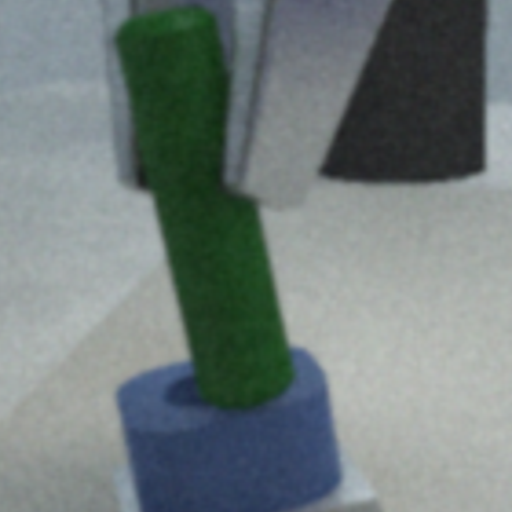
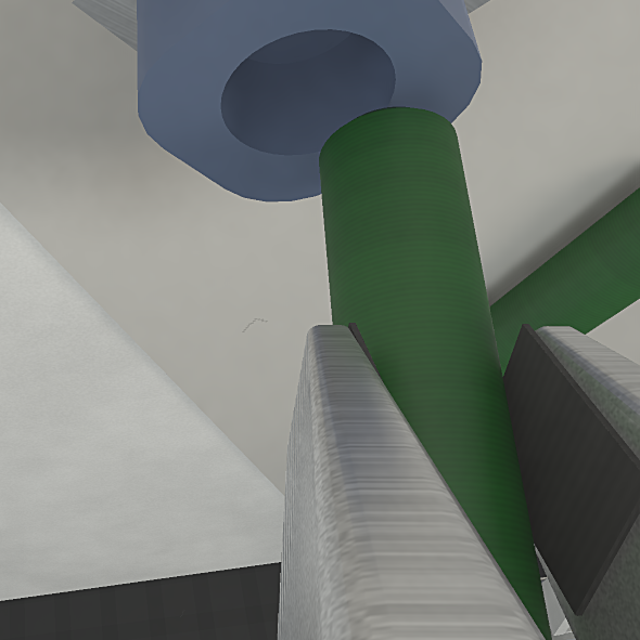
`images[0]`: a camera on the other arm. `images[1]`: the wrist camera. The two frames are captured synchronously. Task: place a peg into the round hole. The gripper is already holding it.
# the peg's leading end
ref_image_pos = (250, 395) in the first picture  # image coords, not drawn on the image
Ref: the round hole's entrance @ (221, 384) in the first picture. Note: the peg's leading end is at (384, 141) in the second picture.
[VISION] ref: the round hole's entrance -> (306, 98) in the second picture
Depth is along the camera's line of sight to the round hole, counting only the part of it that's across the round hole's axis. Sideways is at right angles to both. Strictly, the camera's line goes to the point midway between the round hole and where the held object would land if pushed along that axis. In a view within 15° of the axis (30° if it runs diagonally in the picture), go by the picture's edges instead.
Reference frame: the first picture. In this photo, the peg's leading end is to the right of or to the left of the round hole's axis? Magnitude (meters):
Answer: 0.005 m right
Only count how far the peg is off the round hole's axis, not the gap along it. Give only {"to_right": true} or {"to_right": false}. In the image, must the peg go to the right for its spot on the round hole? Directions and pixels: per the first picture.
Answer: {"to_right": false}
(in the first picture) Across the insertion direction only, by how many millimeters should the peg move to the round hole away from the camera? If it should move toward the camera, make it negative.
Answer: +13 mm
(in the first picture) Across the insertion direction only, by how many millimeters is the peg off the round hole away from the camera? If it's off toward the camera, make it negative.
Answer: -13 mm
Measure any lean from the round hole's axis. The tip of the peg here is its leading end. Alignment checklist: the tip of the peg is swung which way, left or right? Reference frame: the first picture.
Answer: right
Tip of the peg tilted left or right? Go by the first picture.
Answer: Right
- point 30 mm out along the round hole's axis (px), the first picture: (194, 232)
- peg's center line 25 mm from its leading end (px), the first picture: (220, 264)
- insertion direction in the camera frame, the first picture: [0.12, 0.95, 0.28]
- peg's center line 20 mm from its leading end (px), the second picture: (401, 268)
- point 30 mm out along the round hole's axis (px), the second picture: (335, 299)
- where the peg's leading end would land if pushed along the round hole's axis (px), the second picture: (383, 133)
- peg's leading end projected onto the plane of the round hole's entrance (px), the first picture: (251, 403)
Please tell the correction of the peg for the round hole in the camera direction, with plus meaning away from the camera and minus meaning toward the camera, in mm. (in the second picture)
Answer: -10 mm
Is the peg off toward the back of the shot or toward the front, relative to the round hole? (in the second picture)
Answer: Toward the back
